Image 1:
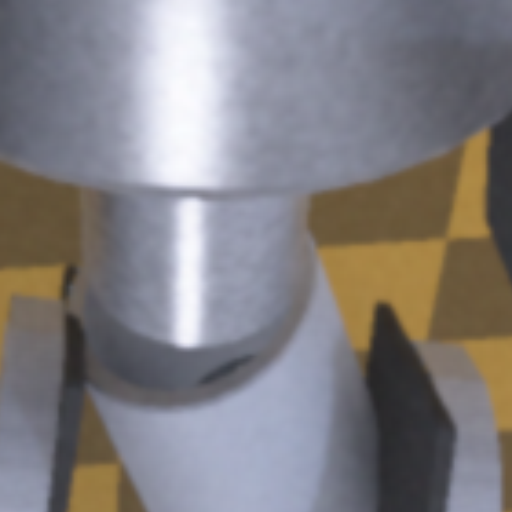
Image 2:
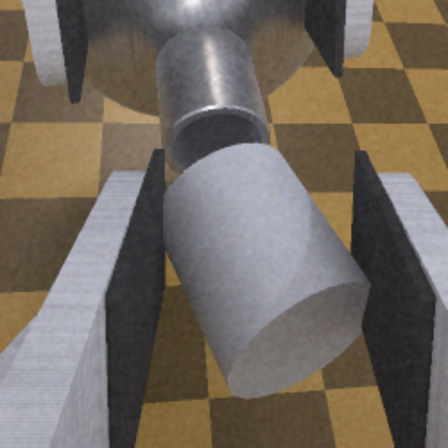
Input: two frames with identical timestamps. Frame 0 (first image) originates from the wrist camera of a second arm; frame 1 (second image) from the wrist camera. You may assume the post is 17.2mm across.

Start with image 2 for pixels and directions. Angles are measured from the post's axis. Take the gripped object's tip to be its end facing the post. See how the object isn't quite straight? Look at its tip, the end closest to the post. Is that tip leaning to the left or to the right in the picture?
Left

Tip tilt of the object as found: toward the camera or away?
As found, the tip is tilted 3° toward the camera.

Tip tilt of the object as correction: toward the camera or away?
As correction, the tip should be tilted 3° away from the camera.

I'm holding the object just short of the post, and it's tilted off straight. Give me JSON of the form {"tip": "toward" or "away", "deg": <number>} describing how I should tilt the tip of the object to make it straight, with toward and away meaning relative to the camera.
{"tip": "away", "deg": 3}

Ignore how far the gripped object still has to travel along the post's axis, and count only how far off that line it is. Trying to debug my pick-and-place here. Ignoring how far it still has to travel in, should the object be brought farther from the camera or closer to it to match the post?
Closer

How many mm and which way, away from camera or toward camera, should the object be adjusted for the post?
3 mm toward the camera.

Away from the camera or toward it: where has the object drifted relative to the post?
Away from it
